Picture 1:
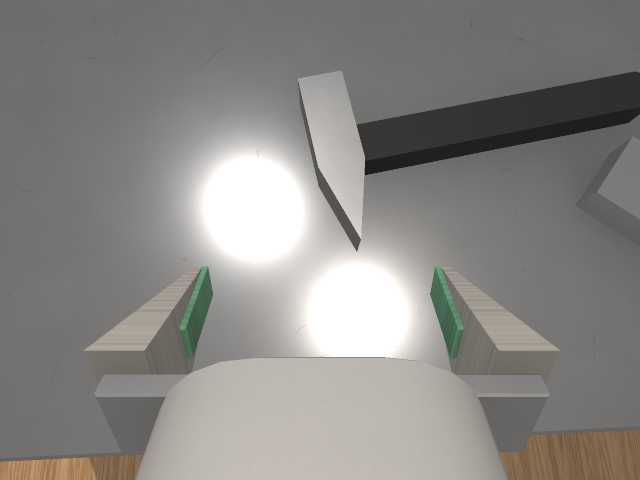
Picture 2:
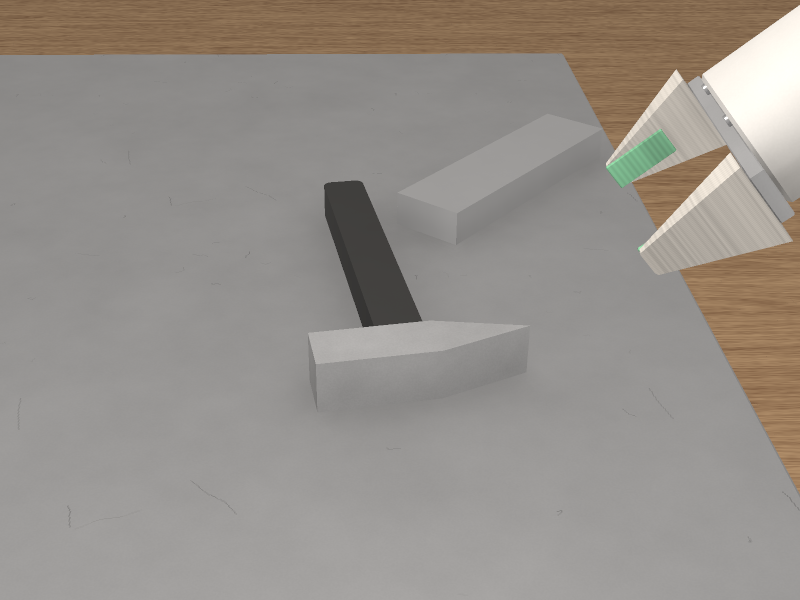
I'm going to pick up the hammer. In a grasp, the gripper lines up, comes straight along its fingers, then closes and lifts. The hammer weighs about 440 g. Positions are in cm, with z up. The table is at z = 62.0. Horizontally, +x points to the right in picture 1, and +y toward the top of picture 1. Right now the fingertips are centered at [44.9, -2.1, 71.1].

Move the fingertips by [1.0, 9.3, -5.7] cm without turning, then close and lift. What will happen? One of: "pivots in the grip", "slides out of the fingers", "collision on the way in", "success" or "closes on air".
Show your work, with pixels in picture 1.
Open fingertips: [269, 126] and [410, 126]
Their height above the table: 3.4 cm
Way in: clear.
Between the pads: nothing. They close 0.4 cm to the side of it.
Answer: closes on air
